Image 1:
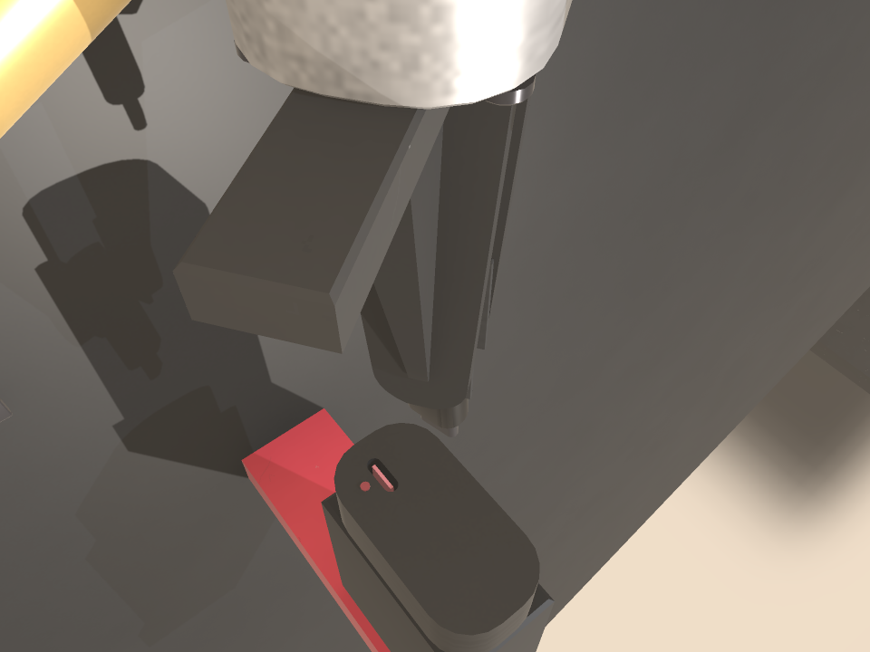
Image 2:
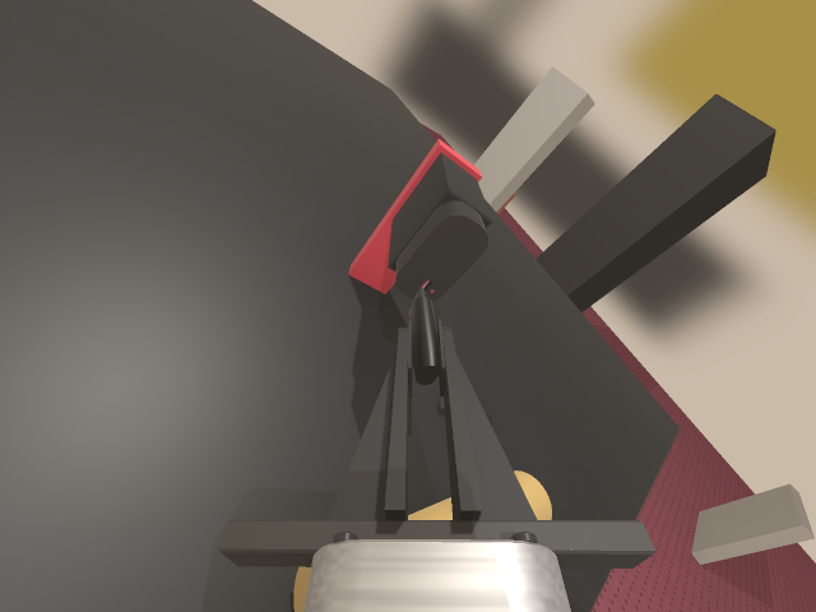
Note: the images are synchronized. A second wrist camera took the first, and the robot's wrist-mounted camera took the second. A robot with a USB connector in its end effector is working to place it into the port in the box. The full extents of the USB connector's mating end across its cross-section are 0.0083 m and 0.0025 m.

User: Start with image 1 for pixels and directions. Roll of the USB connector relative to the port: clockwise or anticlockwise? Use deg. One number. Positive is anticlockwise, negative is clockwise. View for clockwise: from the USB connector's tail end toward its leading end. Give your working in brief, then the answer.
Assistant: Across its leading end, its midline runs from [422, 412] to [456, 435]
Matched to the port, that would run from [425, 409] to [452, 438]
So it's rolled about 14° anticlockwise
So: 14
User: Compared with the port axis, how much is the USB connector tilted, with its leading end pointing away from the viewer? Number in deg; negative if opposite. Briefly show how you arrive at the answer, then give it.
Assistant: If it were straight, the USB connector would be seen about 31° from end-on
It's seen about 29° from end-on
Its tail end leans 31 - 29 = 2° toward the viewer, so its leading end points away from the viewer
So: 2
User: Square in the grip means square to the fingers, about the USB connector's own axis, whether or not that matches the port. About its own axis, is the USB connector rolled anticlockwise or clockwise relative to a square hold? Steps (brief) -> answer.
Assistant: Across its leading end, its midline runs from [422, 412] to [456, 435]
Square in the fingers, that would run from [418, 419] to [460, 428]
So it's rolled about 22° clockwise
So: Clockwise
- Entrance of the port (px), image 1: [382, 474]
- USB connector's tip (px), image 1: [439, 423]
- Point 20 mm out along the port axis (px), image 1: [377, 425]
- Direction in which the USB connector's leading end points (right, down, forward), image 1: [0.05, 0.58, 0.81]
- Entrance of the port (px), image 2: [424, 286]
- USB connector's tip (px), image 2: [418, 295]
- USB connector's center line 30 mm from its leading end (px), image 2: [425, 352]
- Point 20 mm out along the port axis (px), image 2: [426, 314]
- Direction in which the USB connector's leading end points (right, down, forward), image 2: [-0.05, -0.67, 0.74]
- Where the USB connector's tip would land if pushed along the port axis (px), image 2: [418, 266]
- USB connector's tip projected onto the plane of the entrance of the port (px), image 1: [438, 475]
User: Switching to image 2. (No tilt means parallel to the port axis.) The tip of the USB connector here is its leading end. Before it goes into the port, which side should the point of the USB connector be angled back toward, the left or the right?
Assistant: It should be angled back toward the right.
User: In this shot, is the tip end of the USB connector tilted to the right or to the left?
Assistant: It's tilted to the left.
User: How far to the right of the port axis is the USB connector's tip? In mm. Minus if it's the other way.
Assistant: -2.7
